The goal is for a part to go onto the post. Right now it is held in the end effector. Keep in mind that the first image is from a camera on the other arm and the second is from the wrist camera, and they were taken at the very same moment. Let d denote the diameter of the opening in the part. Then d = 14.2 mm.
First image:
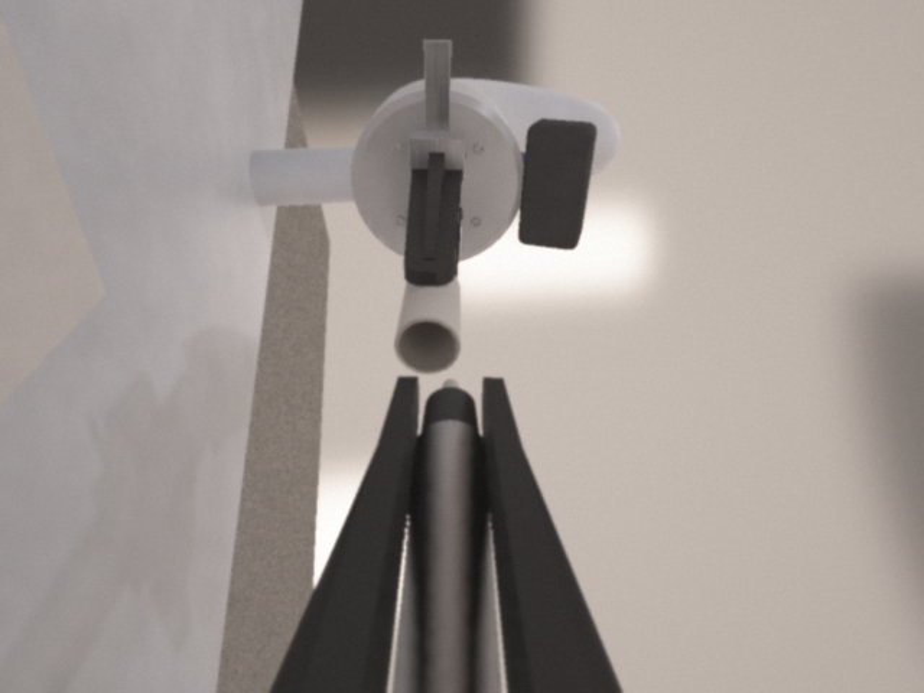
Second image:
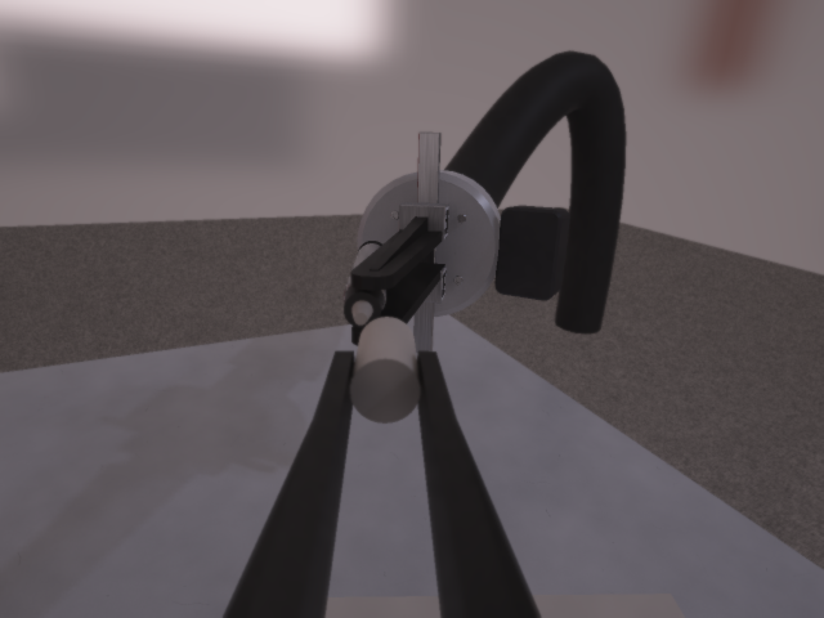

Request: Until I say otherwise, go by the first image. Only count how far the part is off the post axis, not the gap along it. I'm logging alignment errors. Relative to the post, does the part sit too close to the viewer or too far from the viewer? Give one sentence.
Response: It sits too close to the viewer.

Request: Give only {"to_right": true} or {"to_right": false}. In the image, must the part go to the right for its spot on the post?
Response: {"to_right": true}
